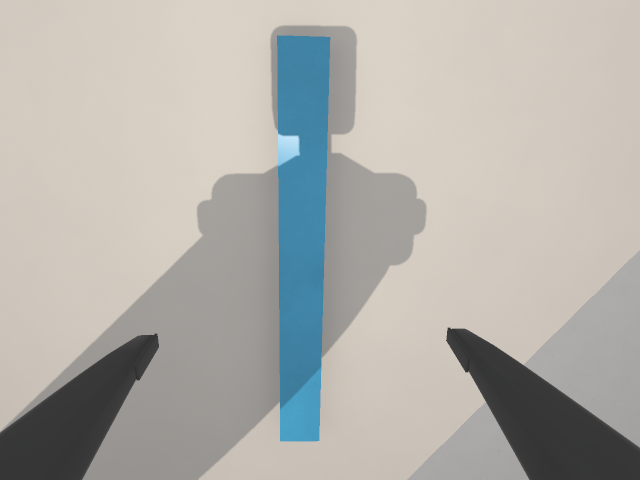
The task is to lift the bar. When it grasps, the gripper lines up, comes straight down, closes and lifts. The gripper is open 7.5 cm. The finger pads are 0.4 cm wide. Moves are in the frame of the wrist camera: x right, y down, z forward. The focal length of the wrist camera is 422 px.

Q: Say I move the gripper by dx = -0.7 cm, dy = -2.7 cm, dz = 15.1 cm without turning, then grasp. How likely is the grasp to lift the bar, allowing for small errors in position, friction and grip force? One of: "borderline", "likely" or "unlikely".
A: unlikely

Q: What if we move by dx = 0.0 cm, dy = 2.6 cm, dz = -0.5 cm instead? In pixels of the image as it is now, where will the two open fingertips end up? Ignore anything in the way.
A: [151, 449] and [452, 440]

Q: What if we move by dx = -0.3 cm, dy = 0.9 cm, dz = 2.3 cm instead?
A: [177, 351] and [417, 346]

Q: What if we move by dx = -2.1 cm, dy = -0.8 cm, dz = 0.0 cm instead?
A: [75, 310] and [365, 305]

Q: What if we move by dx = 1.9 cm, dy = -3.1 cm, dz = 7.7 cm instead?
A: [269, 227] and [438, 225]

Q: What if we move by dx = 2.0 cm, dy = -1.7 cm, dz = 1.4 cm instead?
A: [245, 269] and [499, 265]

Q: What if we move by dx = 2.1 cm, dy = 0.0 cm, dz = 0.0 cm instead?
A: [240, 340] and [526, 334]

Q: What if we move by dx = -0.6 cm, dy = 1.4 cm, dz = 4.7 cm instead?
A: [190, 348] and [392, 344]
